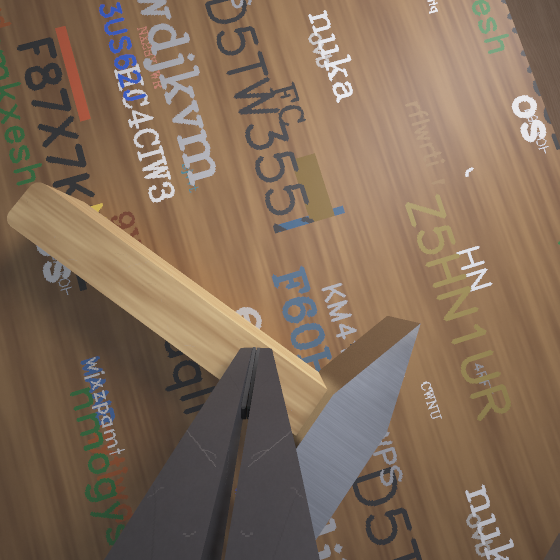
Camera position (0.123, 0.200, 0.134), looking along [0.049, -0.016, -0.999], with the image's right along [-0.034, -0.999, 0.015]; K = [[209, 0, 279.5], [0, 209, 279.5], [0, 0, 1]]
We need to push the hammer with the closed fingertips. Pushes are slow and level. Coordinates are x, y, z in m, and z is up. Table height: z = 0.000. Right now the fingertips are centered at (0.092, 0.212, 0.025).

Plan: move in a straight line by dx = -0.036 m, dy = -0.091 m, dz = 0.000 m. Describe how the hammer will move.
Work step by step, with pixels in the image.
The push goes from (256, 351) to (435, 415).
In the image, it goes mostly right.
The center of mass is at (313, 415). Projected to the push's height, it's at (316, 426).
The push's line passes above the center of mass.
Pushing right, above the center of mass, turns it clockwise.
Answer: It slides, and turns clockwise by about 35° (seen from above).

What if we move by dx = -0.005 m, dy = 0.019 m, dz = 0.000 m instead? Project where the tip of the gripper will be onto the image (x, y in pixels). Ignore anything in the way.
(220, 363)

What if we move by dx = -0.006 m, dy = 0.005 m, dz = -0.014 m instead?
(250, 355)
